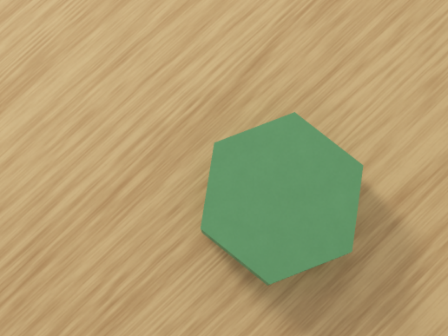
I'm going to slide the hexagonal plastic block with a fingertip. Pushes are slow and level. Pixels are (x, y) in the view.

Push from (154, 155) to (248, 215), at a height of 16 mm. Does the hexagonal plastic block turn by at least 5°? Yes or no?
Yes

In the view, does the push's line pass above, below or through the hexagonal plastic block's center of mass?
Below it

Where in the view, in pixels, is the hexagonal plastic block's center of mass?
(280, 199)

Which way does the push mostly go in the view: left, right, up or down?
right
